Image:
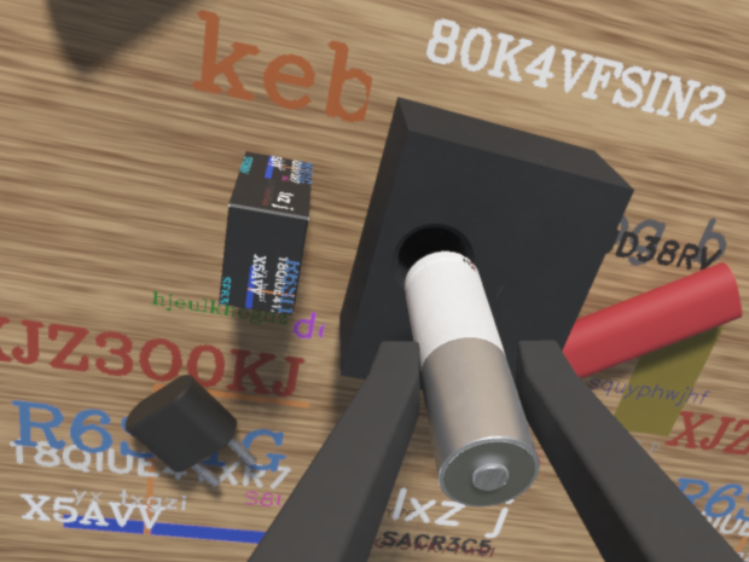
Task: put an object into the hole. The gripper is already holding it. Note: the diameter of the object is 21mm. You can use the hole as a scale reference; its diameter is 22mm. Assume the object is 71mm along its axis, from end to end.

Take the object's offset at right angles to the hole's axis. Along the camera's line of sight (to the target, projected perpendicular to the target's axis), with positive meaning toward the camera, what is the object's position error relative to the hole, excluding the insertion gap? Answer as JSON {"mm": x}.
{"mm": 6}
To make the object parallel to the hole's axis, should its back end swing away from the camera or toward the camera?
toward
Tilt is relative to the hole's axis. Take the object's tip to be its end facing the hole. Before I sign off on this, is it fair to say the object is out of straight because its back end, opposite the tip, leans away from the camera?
Yes
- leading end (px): (441,283)
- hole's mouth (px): (433,262)
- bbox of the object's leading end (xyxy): [404, 251, 479, 314]
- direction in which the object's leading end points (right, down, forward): [-0.12, -0.61, 0.78]
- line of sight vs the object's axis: 35 degrees
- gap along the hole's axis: 26 mm
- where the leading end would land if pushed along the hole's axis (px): (431,245)
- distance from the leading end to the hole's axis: 6 mm
